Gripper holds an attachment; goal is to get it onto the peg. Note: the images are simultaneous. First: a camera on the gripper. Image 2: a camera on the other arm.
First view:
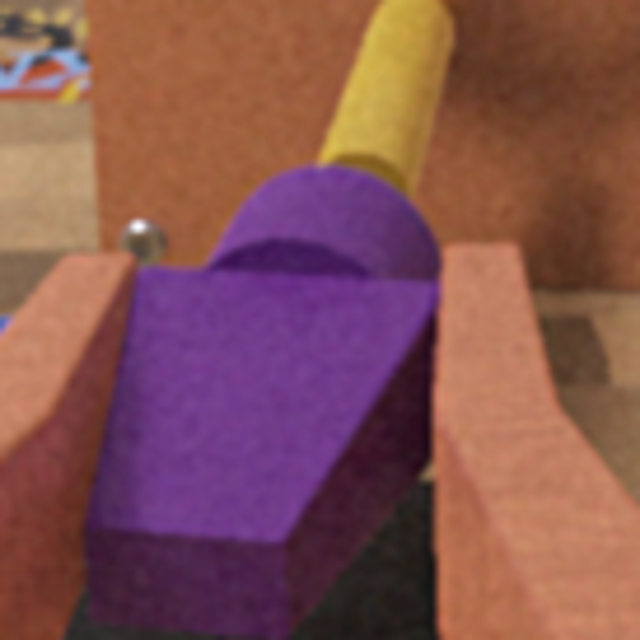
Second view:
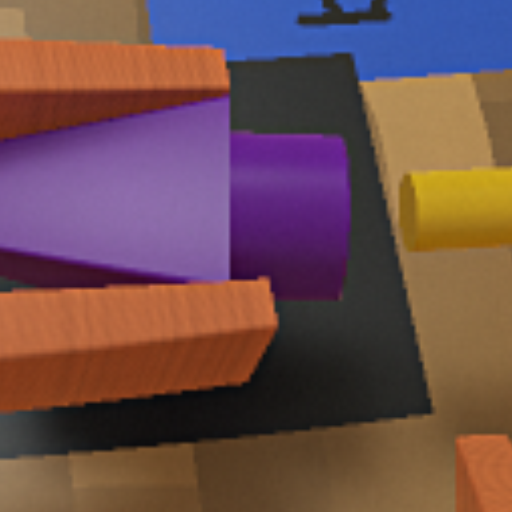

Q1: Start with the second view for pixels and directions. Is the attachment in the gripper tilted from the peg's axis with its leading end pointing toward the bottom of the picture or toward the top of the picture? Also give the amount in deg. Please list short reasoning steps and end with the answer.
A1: Leading end at (339,218)
30 mm back along its center line: (77,210)
If it were straight, that would be at (76,228)
The difference has a component of 17.4 px toward the top of the picture
At about 8.89 px/mm, that's 17.4 / 8.89 = 2.0 mm
Its tail end leans asin(2.0 / 30) = 4° that way, so its leading end points toward the bottom of the picture
Answer: down, 4°
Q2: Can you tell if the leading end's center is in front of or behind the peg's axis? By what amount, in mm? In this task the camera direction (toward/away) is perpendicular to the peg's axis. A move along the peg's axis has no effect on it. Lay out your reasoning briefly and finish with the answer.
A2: The second view: leading end at (339,218), peg at (408,212)
The first view: leading end at (335,270), peg at (359,200)
Let g be the gap along the axis, d the offset away from the second view's camera, and s the offset downward in the second view
s ≈ 0.3 mm
In the second view it looks 7.9 mm out along the axis: 0.97 g + 0.24 d = 7.9
In the first view it looks 6.0 mm out along the axis: 0.43 g + 0.89 d + 0.14 s = 6.0
Solving: g = 7.4 mm, d = 3.1 mm
Answer: behind, 3.1 mm
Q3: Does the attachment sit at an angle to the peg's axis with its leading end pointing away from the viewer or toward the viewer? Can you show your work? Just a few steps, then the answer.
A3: If it were straight, the attachment would be seen about 79° from end-on
It's seen about 83° from end-on
Its tail end leans 83 - 79 = 4° away from the viewer, so its leading end points toward the viewer
Answer: toward
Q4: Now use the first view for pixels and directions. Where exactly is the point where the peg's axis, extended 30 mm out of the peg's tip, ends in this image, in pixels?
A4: (303,377)
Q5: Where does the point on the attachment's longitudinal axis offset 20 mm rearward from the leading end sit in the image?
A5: (271,402)
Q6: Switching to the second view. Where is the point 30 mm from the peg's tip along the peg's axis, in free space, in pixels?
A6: (143,223)
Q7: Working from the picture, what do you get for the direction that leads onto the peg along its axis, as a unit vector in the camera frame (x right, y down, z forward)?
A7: [0.99, -0.02, 0.14]
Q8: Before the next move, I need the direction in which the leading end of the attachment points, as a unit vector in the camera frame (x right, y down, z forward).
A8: [1.00, 0.04, 0.07]
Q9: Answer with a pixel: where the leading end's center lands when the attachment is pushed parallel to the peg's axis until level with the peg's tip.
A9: (401,215)
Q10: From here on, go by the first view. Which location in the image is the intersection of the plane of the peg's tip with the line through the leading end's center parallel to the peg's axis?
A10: (347,231)
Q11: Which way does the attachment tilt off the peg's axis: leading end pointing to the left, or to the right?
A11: right
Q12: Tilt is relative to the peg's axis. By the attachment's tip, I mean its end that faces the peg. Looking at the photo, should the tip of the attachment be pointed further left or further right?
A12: It should be pointed further left.
